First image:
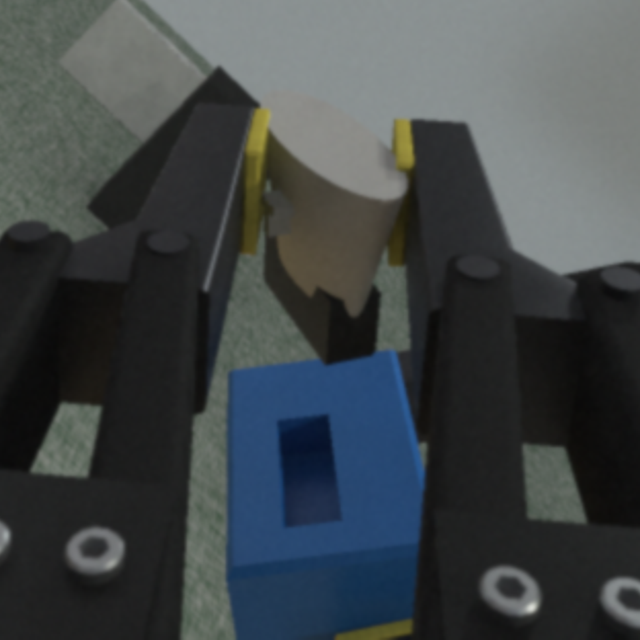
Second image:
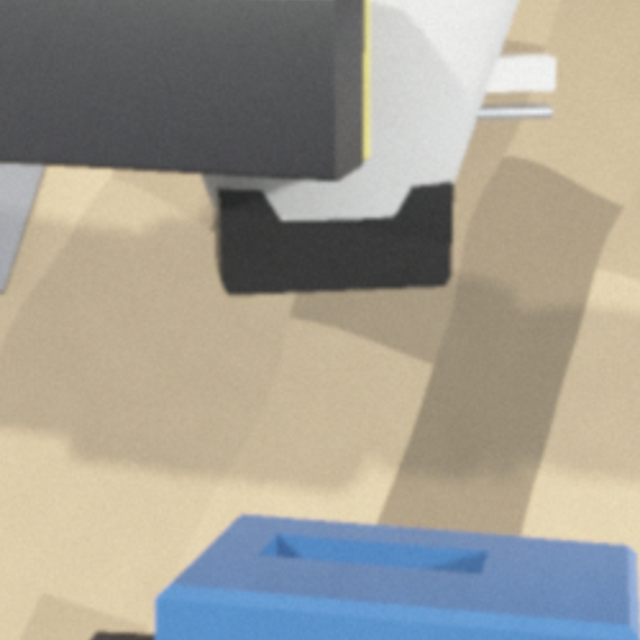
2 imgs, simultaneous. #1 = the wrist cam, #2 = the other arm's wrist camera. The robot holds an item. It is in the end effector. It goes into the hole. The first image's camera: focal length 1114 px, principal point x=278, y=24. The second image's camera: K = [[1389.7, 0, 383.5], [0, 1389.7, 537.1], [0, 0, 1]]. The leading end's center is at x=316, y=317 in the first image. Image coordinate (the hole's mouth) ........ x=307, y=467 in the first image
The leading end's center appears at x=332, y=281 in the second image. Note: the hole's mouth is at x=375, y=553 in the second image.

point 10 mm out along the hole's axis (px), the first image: x=300, y=415
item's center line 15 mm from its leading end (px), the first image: x=322, y=228
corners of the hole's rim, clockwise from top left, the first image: x=276, y=420, x=328, y=413, x=342, y=520, x=282, y=528
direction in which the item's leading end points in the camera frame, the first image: [-0.05, 0.95, 0.31]
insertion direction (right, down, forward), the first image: [0.12, 0.94, 0.31]
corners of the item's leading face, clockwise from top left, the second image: x=222, y=277, x=430, y=268, x=445, y=286, x=228, y=296
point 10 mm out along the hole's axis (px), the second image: x=378, y=467
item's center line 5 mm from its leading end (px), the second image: x=332, y=234
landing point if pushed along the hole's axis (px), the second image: x=324, y=560
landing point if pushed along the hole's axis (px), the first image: x=337, y=485
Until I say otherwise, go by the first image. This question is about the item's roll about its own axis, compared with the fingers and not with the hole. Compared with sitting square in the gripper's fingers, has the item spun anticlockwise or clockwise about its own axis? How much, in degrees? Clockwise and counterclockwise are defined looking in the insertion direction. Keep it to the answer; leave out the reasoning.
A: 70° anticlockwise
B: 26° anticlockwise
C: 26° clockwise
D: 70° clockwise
B
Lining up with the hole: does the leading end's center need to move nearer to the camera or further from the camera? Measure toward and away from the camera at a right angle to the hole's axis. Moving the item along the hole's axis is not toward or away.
further
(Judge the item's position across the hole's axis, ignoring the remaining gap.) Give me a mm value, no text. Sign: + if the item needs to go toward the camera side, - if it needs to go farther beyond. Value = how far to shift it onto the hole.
-5
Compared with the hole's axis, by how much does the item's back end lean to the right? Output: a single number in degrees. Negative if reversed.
+10
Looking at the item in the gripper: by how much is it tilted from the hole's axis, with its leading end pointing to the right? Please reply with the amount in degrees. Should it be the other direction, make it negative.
-10
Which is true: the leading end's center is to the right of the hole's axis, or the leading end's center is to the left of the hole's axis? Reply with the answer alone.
right
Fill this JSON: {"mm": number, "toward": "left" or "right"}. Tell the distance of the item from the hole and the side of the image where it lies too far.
{"mm": 4, "toward": "right"}
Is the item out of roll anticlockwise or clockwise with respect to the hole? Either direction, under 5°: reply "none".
anticlockwise
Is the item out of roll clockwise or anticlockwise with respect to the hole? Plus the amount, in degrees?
anticlockwise, 20°
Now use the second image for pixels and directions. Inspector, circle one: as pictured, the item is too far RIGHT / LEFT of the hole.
Left
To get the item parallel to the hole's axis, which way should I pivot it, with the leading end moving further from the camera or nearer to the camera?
nearer
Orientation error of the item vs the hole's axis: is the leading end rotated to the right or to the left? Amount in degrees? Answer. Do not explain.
right, 2°
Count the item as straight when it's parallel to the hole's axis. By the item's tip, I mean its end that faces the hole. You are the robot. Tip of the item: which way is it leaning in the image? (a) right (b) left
a
